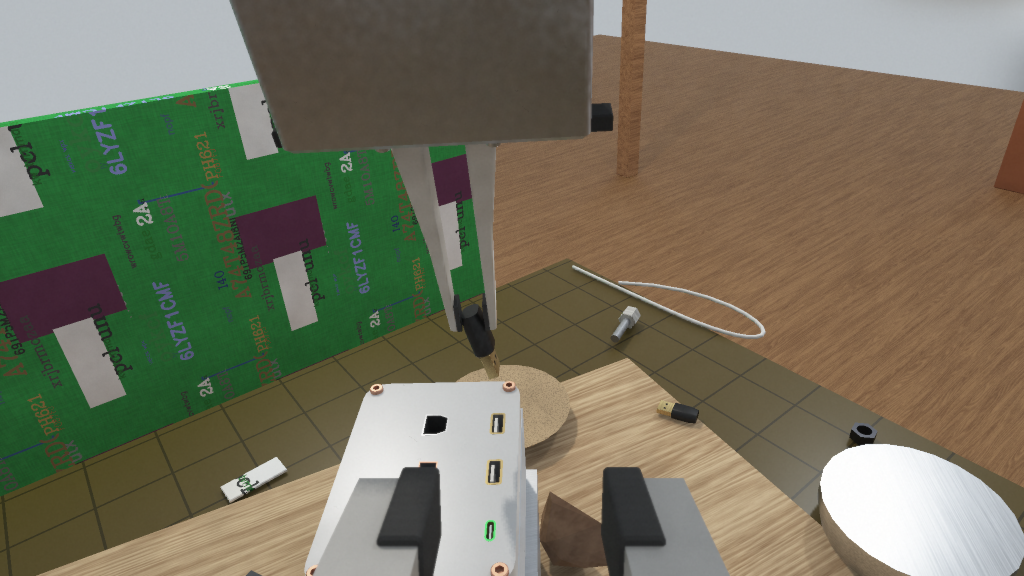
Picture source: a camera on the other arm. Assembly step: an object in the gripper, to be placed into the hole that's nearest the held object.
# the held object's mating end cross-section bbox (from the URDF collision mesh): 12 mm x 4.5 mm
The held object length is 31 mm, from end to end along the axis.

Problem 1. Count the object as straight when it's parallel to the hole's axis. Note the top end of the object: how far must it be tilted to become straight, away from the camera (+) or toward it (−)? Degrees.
-7.8°
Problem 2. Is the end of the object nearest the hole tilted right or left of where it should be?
right
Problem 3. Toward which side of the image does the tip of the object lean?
Right
